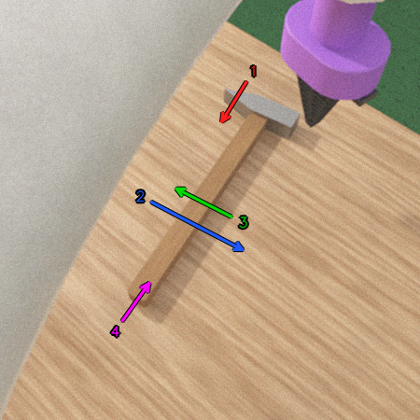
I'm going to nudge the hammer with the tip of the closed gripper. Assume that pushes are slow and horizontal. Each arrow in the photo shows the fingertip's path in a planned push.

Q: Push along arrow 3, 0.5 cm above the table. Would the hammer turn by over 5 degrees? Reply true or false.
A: true
